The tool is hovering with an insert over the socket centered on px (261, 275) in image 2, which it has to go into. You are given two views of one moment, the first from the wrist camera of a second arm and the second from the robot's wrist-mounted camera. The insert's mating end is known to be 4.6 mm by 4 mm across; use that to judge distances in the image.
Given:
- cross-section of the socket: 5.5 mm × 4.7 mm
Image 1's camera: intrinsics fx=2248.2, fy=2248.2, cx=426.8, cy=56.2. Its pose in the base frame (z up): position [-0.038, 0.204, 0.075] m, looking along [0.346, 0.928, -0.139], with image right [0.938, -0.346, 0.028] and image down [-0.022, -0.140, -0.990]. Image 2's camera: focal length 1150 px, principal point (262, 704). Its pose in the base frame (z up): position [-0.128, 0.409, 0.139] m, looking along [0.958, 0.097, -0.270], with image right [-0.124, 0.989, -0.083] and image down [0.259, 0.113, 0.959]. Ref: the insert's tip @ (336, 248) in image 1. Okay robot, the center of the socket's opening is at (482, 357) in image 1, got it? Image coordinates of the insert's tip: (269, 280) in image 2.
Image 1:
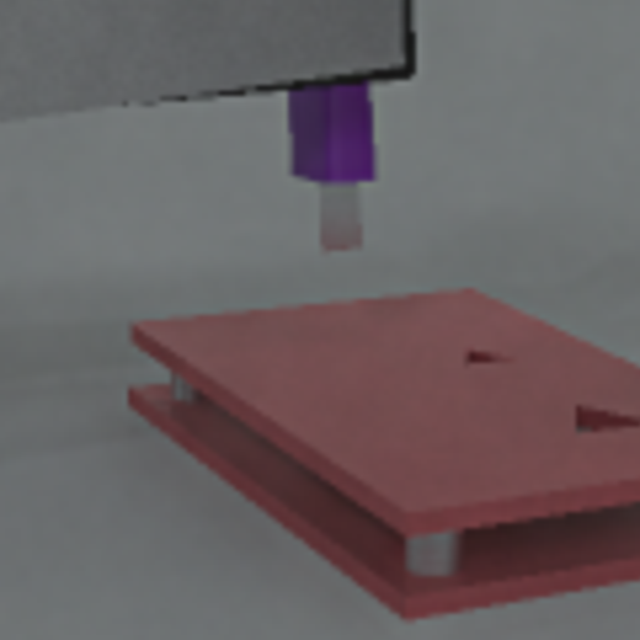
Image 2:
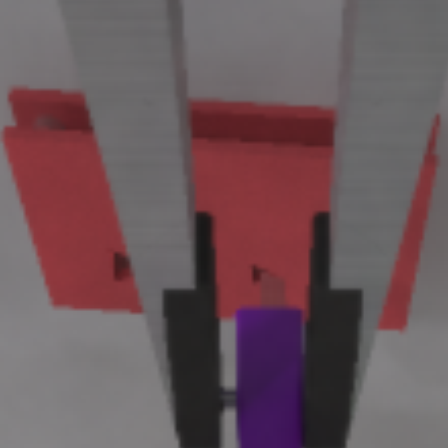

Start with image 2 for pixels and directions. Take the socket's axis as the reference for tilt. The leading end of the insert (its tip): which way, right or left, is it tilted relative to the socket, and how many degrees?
Left, 5°
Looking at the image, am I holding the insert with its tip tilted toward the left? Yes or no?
Yes
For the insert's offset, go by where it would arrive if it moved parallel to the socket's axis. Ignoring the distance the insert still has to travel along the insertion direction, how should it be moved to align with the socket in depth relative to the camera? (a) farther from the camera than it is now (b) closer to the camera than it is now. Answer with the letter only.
a
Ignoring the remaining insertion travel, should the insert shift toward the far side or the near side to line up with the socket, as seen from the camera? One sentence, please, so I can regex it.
It should shift toward the far side.
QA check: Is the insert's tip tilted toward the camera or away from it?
The tip is tilted 2° away from the camera.
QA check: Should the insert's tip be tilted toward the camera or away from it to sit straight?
The tip should be tilted 2° toward the camera.
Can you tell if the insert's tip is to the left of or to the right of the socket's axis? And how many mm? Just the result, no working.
1.4 mm right
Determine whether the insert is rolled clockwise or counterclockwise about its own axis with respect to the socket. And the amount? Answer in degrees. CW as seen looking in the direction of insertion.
Unclear from this view: somewhere between 16 degrees clockwise and 21 degrees counterclockwise. A closer look or another angle would help.
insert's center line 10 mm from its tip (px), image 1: (332, 152)
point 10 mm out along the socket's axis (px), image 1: (485, 265)
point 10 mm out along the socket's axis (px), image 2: (256, 324)
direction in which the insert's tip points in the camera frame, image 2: [0.00, -0.95, 0.31]
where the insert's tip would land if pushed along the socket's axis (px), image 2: (275, 214)
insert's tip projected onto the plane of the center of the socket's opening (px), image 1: (333, 367)
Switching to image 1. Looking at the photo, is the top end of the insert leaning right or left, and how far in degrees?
Left, 4°
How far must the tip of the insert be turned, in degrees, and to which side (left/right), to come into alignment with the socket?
4 degrees, left
